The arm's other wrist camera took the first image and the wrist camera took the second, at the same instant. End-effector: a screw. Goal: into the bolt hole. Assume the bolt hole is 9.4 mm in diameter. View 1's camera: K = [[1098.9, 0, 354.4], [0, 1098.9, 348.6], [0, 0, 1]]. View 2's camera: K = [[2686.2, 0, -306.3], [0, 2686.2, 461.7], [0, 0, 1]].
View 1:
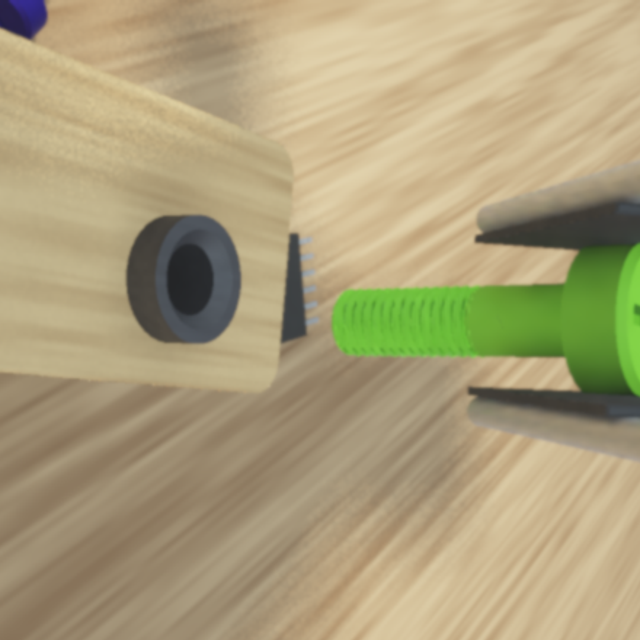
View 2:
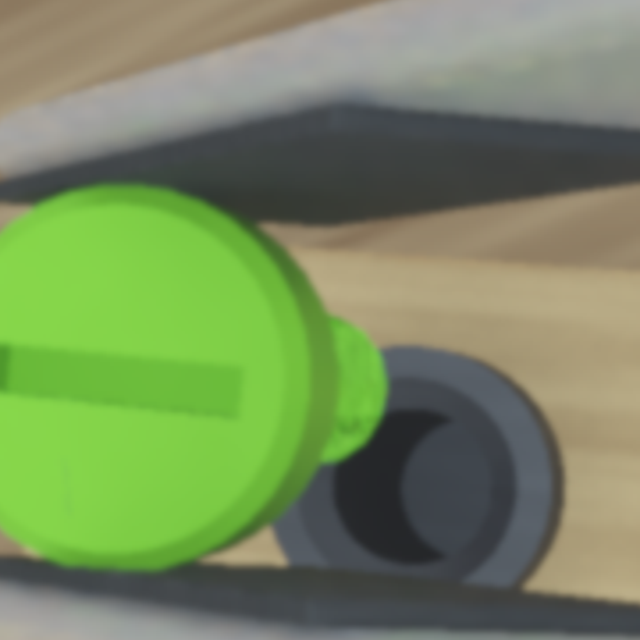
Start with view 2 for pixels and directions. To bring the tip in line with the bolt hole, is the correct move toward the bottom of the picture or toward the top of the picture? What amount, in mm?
Down, 4.9 mm
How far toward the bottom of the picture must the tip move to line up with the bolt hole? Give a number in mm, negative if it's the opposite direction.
+4.9
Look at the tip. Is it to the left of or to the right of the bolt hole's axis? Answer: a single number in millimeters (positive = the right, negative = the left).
+0.3
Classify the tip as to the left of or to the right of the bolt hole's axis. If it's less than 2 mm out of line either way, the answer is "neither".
neither
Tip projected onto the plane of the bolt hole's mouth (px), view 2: [408, 403]
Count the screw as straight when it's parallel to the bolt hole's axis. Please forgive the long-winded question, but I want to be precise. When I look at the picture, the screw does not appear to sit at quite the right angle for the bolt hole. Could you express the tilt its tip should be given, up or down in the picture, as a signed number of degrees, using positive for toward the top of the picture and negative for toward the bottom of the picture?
-2°
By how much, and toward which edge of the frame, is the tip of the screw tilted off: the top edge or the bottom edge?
2° toward the top edge
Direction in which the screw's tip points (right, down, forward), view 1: [-0.82, -0.01, 0.57]
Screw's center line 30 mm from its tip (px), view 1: [590, 320]
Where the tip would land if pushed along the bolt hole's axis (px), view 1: [198, 317]
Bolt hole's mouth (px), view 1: [200, 279]
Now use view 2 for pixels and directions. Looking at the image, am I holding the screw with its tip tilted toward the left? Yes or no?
Yes
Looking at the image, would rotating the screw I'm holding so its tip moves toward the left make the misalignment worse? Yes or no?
Yes
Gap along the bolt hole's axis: 23.2 mm
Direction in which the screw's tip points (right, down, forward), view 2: [0.42, -0.02, 0.91]
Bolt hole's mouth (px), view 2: [404, 486]
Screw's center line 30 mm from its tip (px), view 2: [154, 380]
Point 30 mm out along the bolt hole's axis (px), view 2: [271, 480]
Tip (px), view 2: [310, 386]
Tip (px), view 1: [349, 322]
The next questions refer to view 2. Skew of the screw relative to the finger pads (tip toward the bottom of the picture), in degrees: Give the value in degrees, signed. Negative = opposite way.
-2
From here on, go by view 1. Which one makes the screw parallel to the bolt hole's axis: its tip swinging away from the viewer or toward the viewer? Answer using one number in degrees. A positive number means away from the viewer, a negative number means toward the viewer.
-2
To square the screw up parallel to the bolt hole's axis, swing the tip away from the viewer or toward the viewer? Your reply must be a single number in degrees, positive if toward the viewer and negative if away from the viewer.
+2
